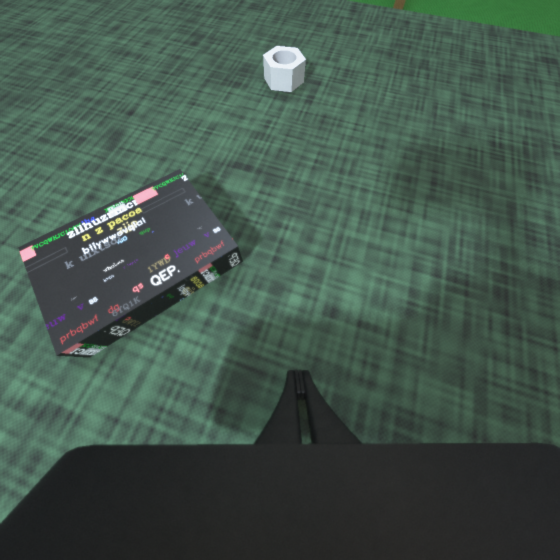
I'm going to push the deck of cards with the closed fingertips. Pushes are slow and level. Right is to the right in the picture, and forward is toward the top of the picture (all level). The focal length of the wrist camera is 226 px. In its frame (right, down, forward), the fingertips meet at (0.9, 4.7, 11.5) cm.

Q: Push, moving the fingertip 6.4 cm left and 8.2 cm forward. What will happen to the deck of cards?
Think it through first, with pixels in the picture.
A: The push goes from (298, 373) to (193, 234).
In the picture, it goes mostly up.
The center of mass is at (138, 254). Projected to the push's height, it's at (144, 259).
The push's line passes right of the center of mass.
Pushing up, right of the center of mass, turns it counterclockwise.
Answer: It slides, and turns counterclockwise by about 25° (seen from above).

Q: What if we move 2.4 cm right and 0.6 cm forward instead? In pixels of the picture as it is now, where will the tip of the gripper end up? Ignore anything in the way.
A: (343, 360)

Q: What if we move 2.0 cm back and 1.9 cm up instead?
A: (303, 428)

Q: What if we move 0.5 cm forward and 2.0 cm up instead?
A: (301, 360)

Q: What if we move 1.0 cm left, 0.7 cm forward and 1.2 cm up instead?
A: (277, 358)

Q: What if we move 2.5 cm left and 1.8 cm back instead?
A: (247, 412)
